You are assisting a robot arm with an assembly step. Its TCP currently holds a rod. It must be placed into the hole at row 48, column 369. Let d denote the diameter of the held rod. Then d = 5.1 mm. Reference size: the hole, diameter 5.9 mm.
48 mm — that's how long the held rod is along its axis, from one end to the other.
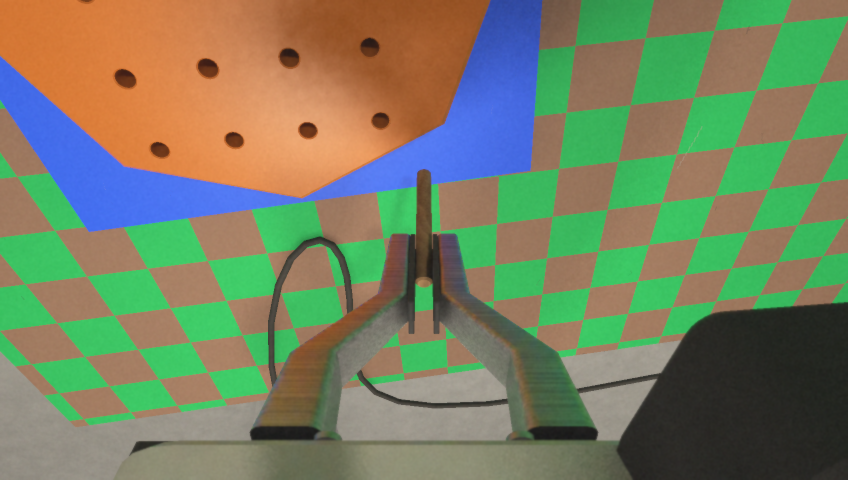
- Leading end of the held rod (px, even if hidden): (423,173)
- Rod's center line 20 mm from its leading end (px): (423,214)
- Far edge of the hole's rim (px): (371,57)
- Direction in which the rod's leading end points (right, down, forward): [0.00, -0.76, 0.65]
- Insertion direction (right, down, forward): [-0.12, -0.64, 0.76]
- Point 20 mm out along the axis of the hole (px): (373,73)
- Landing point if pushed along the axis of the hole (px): (420,158)
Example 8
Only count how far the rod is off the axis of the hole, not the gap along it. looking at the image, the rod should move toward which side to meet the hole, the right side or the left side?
the left side
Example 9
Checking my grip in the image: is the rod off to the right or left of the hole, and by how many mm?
Right, 9.8 mm
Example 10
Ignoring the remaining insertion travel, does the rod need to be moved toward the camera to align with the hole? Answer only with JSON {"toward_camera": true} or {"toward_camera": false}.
{"toward_camera": true}
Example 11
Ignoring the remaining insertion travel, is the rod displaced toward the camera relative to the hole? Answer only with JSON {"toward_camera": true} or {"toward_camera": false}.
{"toward_camera": false}
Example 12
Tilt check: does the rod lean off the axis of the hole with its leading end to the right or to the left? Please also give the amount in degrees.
8 degrees right
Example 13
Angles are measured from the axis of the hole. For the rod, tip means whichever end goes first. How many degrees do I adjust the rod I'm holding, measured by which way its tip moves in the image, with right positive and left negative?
-8°
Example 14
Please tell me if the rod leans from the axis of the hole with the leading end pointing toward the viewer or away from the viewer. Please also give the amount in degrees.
8 degrees toward
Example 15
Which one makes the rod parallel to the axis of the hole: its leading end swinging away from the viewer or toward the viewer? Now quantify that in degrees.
8 degrees away
